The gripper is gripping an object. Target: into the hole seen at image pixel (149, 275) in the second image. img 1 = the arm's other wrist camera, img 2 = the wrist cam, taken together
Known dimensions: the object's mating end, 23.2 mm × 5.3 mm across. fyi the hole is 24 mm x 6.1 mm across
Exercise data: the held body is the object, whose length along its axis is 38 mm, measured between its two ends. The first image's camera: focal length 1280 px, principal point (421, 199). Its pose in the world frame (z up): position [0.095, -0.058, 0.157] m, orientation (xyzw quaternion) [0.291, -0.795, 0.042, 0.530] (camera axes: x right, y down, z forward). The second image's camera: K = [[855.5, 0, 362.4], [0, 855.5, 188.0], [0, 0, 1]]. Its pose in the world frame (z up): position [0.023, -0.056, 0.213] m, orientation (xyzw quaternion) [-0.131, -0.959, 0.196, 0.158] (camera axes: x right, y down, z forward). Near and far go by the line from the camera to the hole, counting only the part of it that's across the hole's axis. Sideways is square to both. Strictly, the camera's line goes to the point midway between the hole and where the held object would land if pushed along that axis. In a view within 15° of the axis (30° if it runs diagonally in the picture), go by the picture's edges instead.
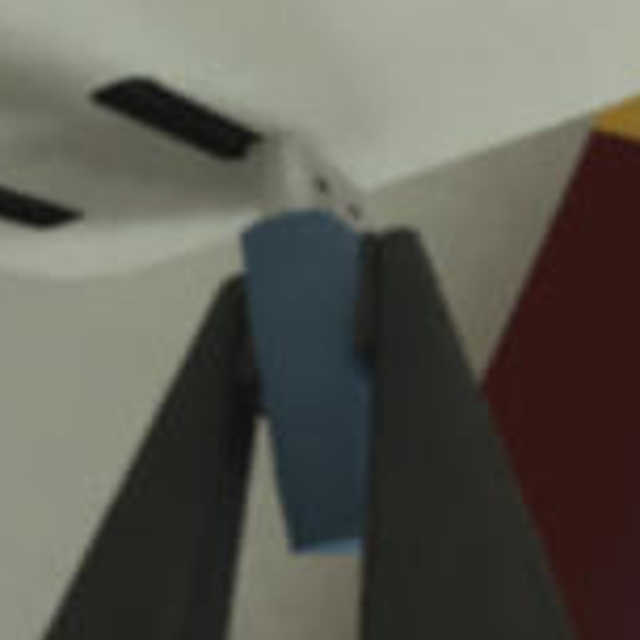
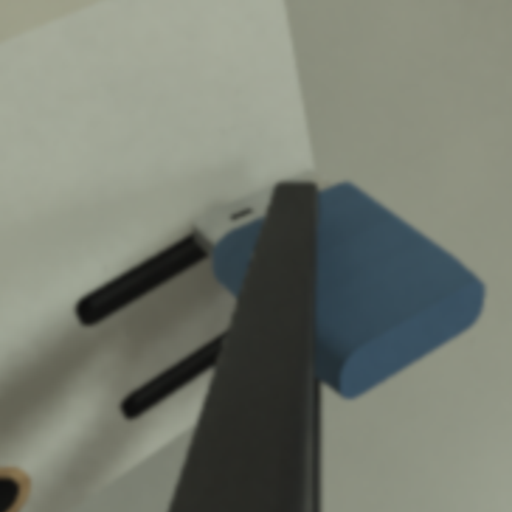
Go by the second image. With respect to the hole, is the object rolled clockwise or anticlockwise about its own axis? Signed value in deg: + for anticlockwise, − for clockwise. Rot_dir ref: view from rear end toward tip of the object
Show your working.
Across its tip, its midline runs from (192, 231) to (315, 179)
Matched to the hole, that would run from (194, 240) to (314, 171)
So it's rolled about 8° clockwise
Answer: -8

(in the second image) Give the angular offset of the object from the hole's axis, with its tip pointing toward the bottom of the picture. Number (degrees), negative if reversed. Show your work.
Tip at (256, 204)
30 mm back along its center line: (377, 305)
If it were straight, that would be at (378, 301)
The difference has a component of 3.6 px toward the bottom of the picture
At about 7.29 px/mm, that's 3.6 / 7.29 = 0.5 mm
Its rear end leans asin(0.5 / 30) = 1° that way, so its tip points toward the top of the picture
Answer: -1

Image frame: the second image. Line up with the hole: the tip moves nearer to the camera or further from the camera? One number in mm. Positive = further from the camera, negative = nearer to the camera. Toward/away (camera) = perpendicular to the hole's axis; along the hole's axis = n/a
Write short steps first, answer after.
The second image: tip at (256, 204), hole at (149, 275)
The first image: tip at (308, 170), hole at (189, 122)
Let g be the gap along the axis, d the offset away from the second image's camera, and s the offset downward in the second image
s ≈ -19.0 mm
In the second image it looks 3.3 mm out along the axis: 0.69 g + 0.72 d + 0.07 s = 3.3
In the first image it looks 6.7 mm out along the axis: 0.92 g + 0.31 d - 0.24 s = 6.7
Solving: g = 0.2 mm, d = 6.2 mm
Answer: -6.2
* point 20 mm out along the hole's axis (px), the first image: (224, 337)
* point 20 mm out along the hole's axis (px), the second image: (220, 348)
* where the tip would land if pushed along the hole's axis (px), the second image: (255, 203)
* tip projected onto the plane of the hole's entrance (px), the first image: (308, 168)
